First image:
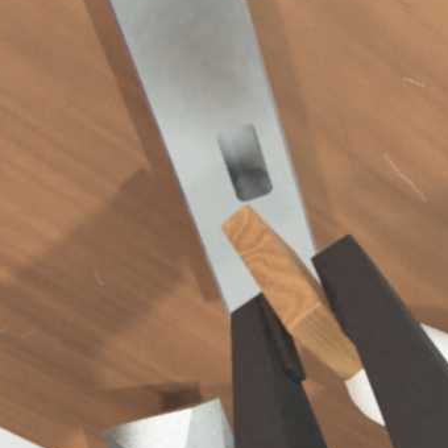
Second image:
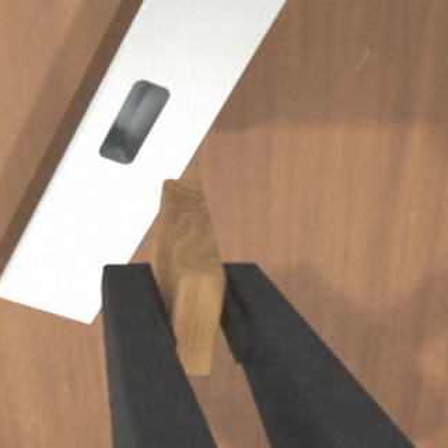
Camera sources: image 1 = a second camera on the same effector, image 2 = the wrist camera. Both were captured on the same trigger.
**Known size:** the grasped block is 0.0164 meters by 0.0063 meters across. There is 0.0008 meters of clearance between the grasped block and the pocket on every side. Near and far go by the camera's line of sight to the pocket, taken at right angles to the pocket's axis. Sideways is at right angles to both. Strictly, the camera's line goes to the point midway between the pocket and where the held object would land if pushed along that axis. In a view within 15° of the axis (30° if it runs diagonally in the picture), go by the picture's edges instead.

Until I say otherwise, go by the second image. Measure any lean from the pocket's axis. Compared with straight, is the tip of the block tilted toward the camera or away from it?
The tip is tilted 8° away from the camera.
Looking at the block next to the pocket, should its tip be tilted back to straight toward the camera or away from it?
Its tip should be tilted back toward the camera.
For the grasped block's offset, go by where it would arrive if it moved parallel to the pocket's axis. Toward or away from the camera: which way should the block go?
Toward the camera
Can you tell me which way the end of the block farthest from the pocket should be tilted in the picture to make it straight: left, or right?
Right
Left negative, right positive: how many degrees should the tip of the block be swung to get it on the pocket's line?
-6°
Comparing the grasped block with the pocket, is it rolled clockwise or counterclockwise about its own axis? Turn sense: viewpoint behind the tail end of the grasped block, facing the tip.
counterclockwise
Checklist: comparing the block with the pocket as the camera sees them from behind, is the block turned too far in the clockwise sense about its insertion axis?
No
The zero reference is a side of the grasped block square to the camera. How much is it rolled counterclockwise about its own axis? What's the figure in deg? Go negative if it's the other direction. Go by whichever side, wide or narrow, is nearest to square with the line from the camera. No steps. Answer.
-16
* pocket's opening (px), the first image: (245,164)
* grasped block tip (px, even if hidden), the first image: (258,240)
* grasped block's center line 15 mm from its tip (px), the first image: (293,288)
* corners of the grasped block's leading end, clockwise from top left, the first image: (221,225), (245,204), (294,254), (271,273)
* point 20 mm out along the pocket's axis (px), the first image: (264,215)
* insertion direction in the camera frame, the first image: [-0.04, -0.53, 0.85]
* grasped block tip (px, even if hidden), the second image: (175,222)
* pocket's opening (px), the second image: (133,123)
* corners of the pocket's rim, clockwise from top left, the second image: (137,76), (174,90), (130,168), (94,155)
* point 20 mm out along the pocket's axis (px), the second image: (155,175)
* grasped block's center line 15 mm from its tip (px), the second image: (184,270)
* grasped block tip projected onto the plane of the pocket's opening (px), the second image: (139,138)
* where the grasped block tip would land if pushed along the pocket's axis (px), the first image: (230,158)
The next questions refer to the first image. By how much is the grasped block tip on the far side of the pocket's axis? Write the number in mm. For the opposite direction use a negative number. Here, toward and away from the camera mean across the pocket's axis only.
-2.4
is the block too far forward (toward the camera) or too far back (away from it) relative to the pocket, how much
too far forward, 2.4 mm
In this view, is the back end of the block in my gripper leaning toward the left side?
No
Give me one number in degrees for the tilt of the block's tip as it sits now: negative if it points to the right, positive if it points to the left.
+10°
